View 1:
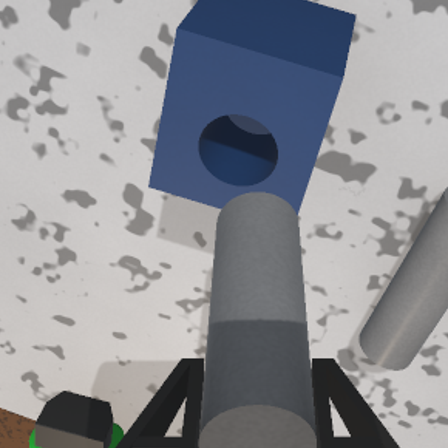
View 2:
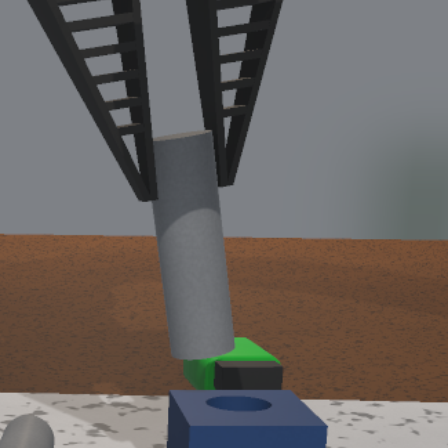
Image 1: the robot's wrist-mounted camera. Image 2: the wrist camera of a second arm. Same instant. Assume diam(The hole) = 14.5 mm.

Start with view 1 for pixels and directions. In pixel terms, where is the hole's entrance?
[237, 151]

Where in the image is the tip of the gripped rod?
[257, 226]

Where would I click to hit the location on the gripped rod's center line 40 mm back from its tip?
[257, 407]

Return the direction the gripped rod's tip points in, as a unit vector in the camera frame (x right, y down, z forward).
[0.00, -0.56, 0.83]

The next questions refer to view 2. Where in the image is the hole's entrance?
[238, 403]

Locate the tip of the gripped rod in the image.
[203, 350]

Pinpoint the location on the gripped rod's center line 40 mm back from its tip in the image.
[181, 165]

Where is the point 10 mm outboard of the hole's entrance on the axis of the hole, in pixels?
[241, 358]

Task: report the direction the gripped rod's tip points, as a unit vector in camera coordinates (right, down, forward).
[0.15, 0.92, 0.36]

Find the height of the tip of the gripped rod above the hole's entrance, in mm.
10.3 mm

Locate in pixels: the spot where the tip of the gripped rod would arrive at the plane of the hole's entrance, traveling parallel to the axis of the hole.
[200, 395]

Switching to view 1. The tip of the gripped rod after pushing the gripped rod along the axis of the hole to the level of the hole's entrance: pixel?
[267, 195]

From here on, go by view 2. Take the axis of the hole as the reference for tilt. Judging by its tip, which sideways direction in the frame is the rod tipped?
Right

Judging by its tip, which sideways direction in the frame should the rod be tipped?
Left

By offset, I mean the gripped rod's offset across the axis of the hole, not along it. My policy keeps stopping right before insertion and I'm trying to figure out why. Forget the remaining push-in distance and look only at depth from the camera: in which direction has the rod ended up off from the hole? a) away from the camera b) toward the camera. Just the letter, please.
a

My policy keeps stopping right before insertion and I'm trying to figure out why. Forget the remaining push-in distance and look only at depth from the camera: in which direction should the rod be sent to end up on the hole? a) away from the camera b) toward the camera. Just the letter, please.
b

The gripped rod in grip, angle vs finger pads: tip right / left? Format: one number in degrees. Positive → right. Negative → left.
0

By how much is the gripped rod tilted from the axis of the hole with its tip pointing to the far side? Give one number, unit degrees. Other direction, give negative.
4

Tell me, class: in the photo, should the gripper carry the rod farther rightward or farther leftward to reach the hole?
It should carry it farther rightward.

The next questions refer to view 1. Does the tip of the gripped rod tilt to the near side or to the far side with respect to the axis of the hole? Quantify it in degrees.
Far side, 3°

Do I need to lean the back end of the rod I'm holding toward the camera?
No.
